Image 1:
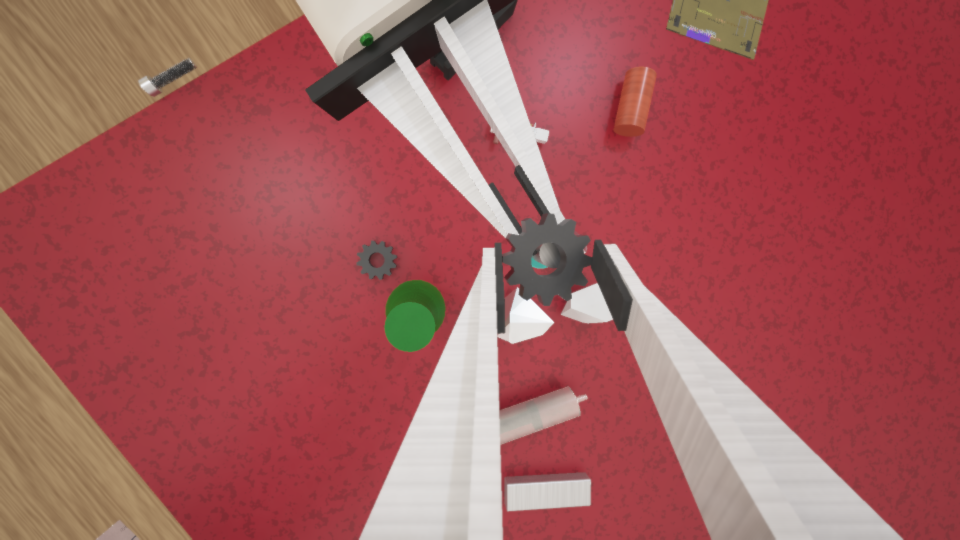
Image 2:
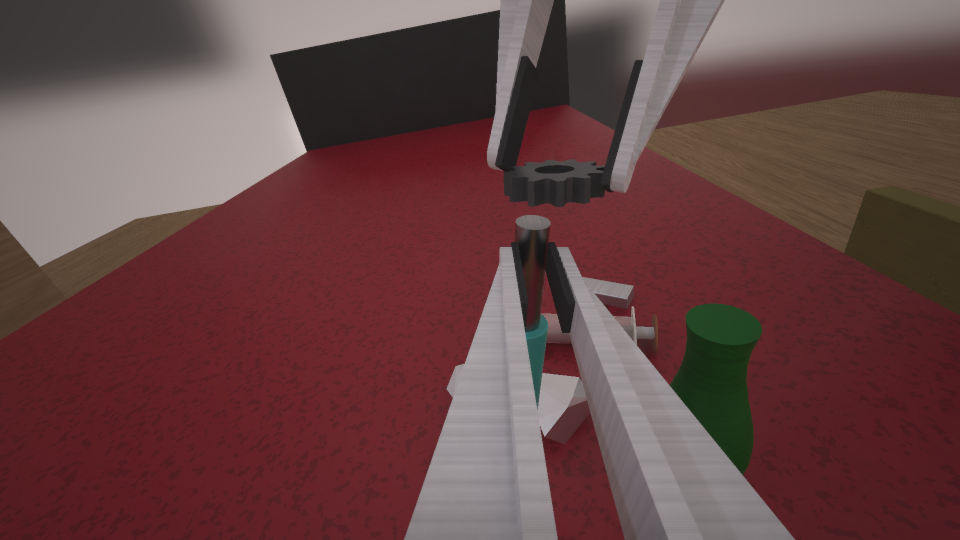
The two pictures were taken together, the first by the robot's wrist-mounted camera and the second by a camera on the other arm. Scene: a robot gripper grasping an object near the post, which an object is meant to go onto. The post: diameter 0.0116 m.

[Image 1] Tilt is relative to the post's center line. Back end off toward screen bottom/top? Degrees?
Toward screen bottom, 3°

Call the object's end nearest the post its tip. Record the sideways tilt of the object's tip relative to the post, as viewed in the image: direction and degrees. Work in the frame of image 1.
Left, 7°

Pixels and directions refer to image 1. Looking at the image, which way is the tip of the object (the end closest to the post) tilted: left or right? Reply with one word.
left

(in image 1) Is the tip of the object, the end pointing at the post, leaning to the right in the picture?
No

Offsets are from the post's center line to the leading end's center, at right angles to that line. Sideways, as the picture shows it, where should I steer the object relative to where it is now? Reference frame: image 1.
Further right

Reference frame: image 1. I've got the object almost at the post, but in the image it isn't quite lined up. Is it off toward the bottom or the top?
bottom

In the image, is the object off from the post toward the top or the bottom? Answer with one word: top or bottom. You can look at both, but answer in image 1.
bottom
